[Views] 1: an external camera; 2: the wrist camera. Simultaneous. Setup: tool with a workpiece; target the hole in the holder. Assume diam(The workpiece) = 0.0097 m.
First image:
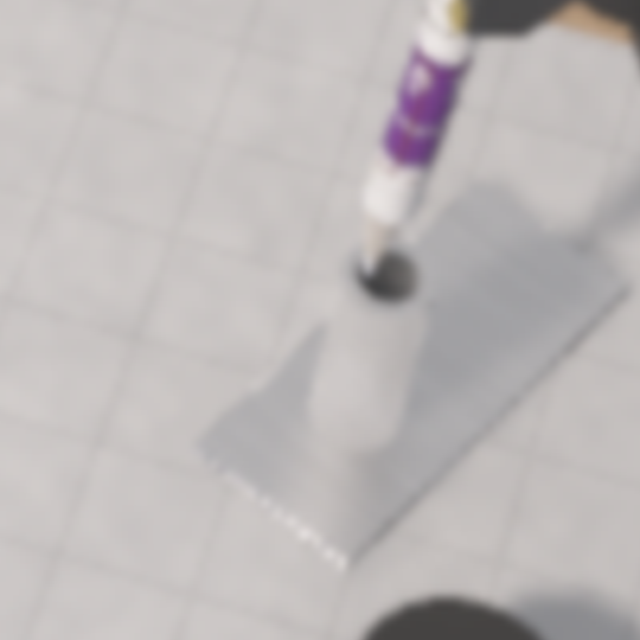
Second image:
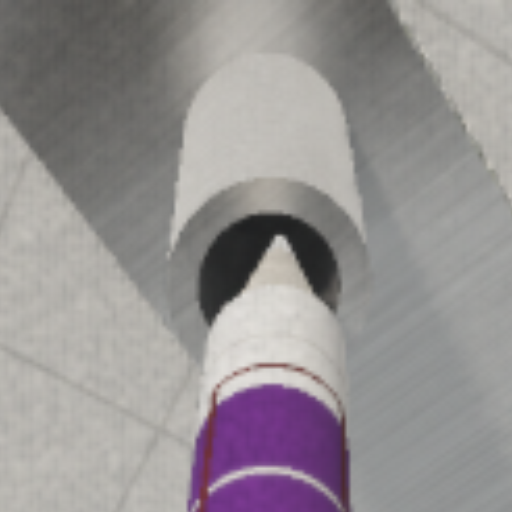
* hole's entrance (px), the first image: (388,277)
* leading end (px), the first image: (366,272)
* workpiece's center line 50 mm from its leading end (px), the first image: (428,95)
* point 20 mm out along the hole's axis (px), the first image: (405,207)
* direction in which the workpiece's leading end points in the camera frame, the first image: [-0.11, 0.58, 0.81]
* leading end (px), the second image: (280,242)
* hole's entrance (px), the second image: (268,289)
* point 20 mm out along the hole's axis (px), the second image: (271,384)
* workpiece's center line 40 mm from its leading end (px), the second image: (269,490)
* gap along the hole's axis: 1.2 mm
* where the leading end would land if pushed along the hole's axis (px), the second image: (280,237)
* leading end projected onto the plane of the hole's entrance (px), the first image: (365,275)
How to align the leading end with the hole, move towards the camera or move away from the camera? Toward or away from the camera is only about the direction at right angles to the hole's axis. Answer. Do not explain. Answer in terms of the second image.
away
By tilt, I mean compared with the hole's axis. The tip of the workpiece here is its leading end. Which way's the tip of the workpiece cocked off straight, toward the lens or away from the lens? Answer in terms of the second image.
Toward
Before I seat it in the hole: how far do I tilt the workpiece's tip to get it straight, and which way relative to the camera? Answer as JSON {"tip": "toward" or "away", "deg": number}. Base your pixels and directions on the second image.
{"tip": "away", "deg": 3}
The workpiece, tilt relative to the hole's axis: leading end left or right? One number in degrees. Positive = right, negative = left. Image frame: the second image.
+2
